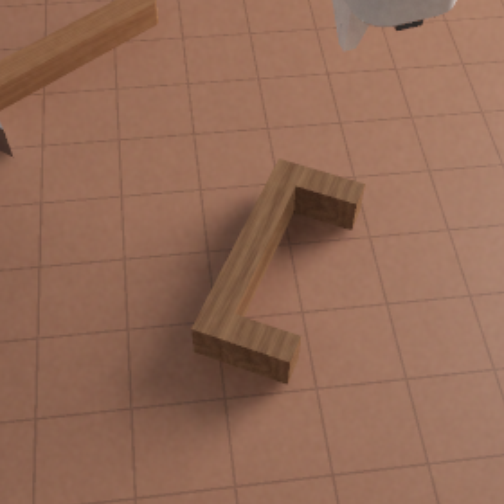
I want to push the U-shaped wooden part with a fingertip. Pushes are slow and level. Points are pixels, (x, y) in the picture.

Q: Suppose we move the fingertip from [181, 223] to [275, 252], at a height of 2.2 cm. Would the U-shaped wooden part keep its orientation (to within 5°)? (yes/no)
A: yes
